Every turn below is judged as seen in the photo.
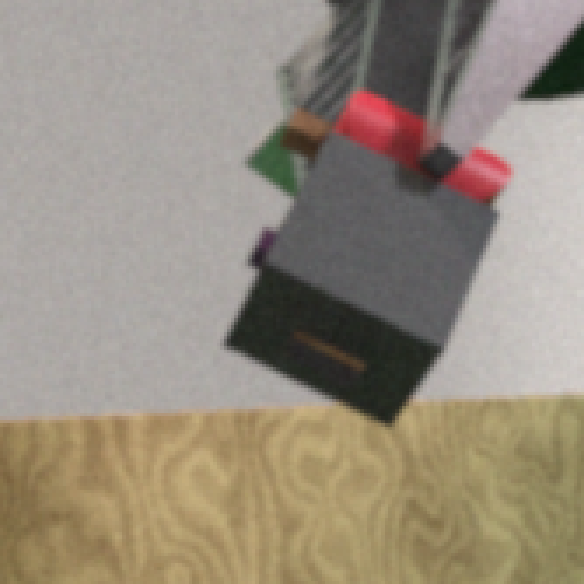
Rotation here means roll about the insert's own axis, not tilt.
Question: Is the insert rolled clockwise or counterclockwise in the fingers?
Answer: Counterclockwise
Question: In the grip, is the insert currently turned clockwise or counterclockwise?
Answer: Counterclockwise
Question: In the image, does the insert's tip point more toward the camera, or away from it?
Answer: Toward
